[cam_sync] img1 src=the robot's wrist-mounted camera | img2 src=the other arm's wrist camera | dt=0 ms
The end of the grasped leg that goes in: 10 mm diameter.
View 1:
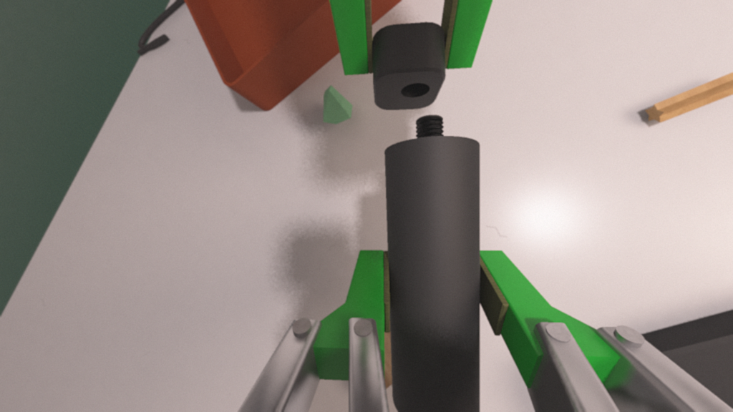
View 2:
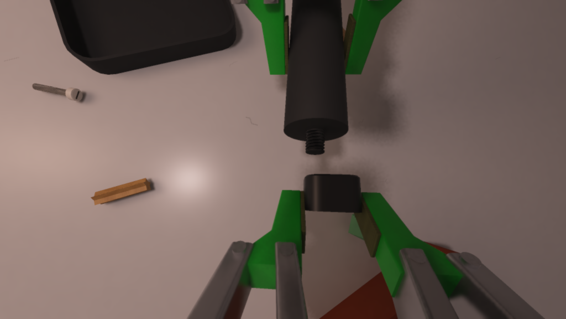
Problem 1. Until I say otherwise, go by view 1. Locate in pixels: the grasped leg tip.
(429, 119)
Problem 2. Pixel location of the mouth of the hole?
(415, 90)
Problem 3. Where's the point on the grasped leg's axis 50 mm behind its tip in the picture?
(431, 257)
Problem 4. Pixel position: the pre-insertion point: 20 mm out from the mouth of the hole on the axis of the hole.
(416, 143)
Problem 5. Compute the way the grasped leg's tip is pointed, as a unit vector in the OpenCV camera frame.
[-0.01, -1.00, 0.03]
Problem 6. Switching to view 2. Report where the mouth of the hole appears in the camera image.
(323, 177)
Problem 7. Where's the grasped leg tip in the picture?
(314, 152)
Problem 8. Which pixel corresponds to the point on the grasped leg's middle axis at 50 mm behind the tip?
(315, 67)
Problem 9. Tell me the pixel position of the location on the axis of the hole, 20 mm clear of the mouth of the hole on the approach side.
(323, 139)
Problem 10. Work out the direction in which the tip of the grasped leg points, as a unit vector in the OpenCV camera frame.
[-0.04, 0.97, -0.22]
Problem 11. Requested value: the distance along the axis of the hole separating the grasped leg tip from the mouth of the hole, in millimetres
12.2 mm
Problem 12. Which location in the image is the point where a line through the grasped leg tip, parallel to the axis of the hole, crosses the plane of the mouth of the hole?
(315, 176)
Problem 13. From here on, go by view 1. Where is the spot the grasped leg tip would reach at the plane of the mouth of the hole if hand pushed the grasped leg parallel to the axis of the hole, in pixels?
(428, 87)
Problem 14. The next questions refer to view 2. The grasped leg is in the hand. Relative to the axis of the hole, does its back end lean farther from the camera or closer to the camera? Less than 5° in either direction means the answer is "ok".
ok
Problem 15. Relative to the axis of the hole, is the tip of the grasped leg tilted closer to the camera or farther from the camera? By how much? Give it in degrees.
0°
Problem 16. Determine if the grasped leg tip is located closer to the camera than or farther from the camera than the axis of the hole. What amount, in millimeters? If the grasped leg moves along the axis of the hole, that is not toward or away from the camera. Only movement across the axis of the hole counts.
closer, 2.6 mm
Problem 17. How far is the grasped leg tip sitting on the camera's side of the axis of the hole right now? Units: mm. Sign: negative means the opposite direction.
2.6
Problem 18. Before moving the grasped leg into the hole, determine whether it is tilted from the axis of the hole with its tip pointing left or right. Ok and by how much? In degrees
left, 1°
